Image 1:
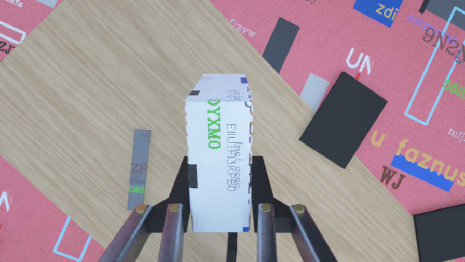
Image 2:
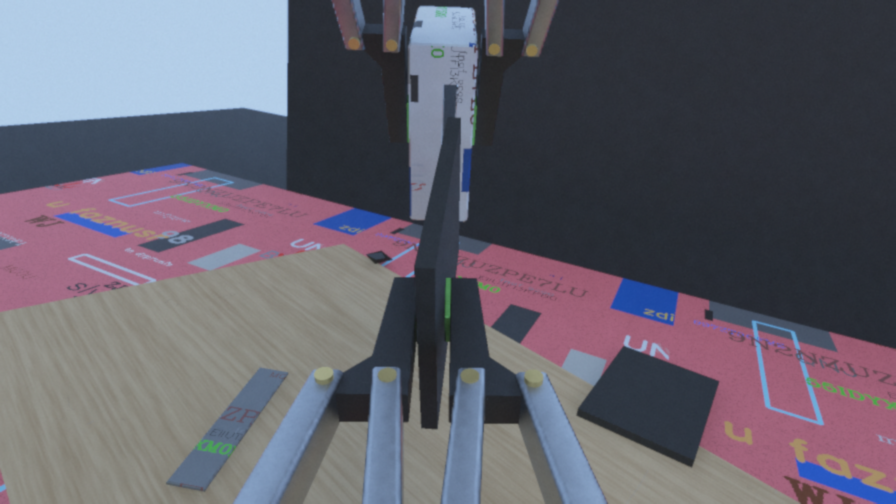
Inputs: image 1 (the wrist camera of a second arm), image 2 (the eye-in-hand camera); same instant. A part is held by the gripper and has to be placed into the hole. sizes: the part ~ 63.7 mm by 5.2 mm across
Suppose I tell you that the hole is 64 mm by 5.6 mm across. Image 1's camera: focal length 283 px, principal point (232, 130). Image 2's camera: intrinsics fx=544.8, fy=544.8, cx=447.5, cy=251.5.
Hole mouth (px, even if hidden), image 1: (229, 182)
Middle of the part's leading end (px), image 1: (233, 216)
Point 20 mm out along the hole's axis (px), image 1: (229, 209)
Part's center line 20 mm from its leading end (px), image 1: (231, 241)
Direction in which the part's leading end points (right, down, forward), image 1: [0.07, -0.94, -0.32]
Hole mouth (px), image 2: (447, 154)
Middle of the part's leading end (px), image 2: (453, 190)
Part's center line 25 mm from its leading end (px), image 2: (448, 223)
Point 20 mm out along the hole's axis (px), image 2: (447, 176)
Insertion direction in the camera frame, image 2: [0.02, -0.60, 0.80]
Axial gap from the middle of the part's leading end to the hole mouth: 0.0274 m
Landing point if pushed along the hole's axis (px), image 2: (454, 159)
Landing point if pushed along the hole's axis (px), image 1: (233, 180)

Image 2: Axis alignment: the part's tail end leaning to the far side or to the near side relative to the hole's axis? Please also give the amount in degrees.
0°

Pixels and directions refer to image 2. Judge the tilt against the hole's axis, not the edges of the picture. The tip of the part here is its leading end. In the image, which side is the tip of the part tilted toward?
Right

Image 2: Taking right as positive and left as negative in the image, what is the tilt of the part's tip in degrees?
4°

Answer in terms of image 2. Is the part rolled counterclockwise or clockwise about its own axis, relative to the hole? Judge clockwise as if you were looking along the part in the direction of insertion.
Counterclockwise

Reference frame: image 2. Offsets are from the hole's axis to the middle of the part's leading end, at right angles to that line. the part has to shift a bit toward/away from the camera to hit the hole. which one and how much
toward, 2.5 mm

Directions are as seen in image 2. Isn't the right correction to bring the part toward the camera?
Yes

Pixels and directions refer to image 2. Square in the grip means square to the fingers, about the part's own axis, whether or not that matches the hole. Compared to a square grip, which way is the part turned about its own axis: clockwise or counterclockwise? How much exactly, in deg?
0°

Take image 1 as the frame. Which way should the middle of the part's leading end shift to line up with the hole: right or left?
Left

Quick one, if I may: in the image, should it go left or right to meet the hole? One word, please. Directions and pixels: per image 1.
left
